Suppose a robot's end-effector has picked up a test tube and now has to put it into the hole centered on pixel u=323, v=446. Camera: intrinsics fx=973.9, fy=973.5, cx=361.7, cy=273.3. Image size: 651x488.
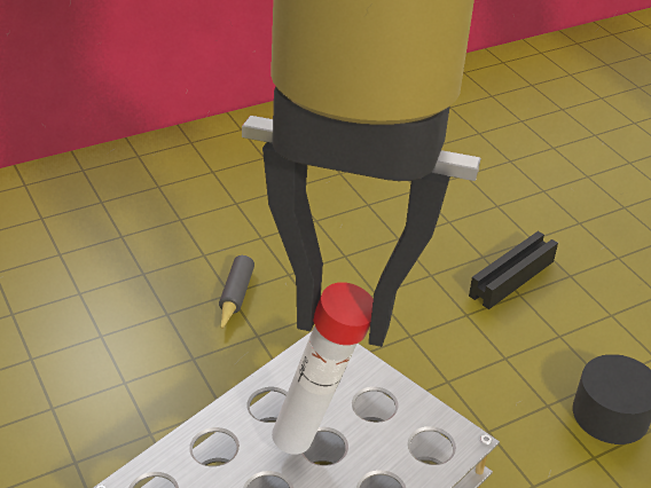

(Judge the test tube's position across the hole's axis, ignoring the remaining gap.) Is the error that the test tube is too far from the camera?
No

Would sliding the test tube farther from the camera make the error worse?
No

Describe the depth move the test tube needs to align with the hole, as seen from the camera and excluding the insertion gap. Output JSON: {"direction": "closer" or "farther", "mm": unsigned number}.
{"direction": "farther", "mm": 2.3}

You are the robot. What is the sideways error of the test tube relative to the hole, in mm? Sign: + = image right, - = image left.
-17.5 mm

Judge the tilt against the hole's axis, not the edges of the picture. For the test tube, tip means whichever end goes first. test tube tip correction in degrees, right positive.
14

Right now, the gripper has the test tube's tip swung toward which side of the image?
Left

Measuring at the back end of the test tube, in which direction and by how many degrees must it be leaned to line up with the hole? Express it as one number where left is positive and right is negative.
+14°

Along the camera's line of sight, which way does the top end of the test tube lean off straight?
Toward the camera
